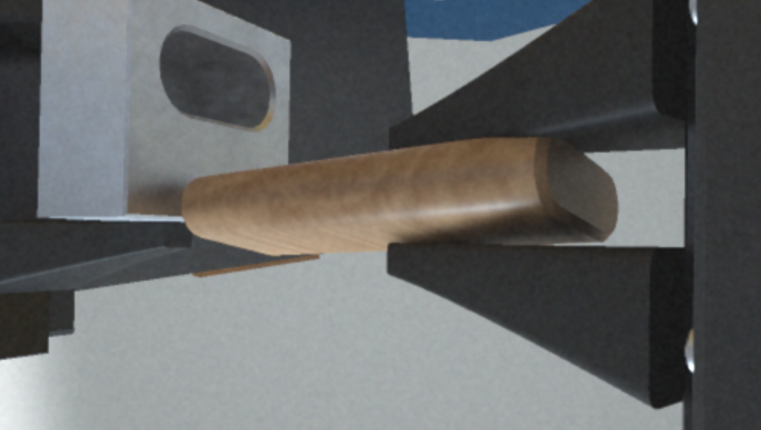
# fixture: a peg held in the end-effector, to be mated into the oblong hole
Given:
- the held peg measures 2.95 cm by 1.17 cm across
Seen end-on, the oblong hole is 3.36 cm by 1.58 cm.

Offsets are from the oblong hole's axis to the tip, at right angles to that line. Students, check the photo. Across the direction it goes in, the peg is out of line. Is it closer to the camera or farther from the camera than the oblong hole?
Closer
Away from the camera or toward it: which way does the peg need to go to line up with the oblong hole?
away
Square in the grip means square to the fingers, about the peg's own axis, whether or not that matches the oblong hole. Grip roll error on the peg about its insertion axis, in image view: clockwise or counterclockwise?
clockwise
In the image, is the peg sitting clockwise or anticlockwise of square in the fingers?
clockwise
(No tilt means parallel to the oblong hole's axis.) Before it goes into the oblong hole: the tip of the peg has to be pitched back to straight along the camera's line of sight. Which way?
Toward the lens
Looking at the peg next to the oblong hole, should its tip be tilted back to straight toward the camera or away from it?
Its tip should be tilted back toward the camera.
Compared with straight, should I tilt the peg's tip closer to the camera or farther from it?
Closer to the camera.
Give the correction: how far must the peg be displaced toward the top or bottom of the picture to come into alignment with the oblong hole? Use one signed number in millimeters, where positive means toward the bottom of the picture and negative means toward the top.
-27.3 mm
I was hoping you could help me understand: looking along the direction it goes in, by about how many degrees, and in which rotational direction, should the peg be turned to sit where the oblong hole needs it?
10.9° counterclockwise
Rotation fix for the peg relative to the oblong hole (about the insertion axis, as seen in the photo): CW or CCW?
CCW
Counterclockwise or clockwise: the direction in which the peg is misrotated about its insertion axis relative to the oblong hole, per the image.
clockwise
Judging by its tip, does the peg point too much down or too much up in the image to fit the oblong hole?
down
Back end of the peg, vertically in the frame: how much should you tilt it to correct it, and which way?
4.2°, down
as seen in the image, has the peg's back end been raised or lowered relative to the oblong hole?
it's been raised.
